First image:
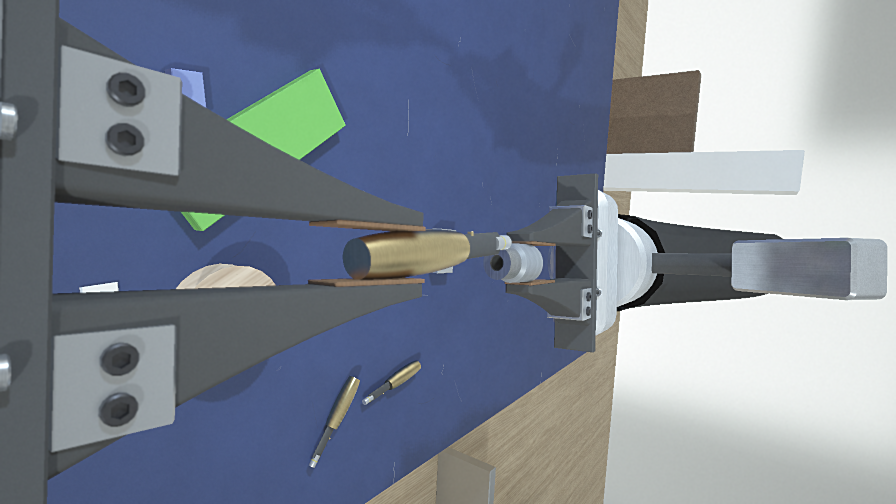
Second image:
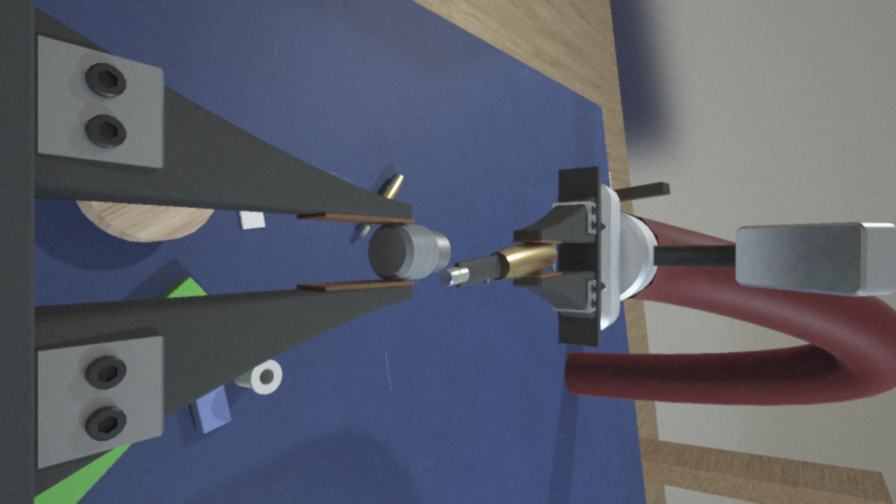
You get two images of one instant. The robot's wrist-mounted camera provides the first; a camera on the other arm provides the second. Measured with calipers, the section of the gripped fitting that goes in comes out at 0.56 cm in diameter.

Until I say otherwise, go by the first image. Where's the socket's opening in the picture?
[496, 263]

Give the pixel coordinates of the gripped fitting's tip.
[505, 242]

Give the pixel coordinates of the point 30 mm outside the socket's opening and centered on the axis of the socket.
[447, 263]

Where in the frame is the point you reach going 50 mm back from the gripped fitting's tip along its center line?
[426, 251]

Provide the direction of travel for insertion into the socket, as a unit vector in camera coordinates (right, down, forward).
[0.66, 0.02, 0.75]

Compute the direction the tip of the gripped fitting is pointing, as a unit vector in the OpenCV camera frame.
[0.59, -0.07, 0.80]

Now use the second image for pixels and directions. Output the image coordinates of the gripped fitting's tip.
[445, 277]

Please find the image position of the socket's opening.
[432, 251]

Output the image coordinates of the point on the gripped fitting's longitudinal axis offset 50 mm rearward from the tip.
[517, 261]

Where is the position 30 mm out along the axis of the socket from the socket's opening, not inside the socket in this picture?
[475, 251]

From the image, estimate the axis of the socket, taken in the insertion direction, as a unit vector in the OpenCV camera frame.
[-0.51, 0.00, -0.86]

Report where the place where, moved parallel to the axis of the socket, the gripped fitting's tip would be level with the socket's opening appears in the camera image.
[444, 278]

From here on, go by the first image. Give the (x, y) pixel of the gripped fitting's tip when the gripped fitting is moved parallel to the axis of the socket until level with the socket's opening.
[506, 242]

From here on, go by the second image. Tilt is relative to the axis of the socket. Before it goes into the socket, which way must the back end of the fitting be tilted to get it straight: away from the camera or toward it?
The back end must be tilted 5° away from the camera.

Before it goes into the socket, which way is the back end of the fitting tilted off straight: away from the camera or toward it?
The back end is tilted 5° toward the camera.

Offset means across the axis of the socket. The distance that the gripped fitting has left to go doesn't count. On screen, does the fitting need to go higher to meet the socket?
Yes

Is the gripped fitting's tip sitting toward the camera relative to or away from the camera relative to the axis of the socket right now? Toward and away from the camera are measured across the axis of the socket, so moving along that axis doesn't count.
toward

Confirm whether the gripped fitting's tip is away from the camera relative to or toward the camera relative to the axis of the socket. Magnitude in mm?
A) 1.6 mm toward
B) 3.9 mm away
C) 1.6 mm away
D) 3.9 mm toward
D

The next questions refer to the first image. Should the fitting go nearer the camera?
No

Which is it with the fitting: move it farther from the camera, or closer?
Move it farther from the camera, 4.3 mm.

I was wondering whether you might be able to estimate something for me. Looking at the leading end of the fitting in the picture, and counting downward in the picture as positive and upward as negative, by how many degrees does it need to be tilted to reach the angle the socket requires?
+5°

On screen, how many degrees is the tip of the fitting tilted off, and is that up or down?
5°, up
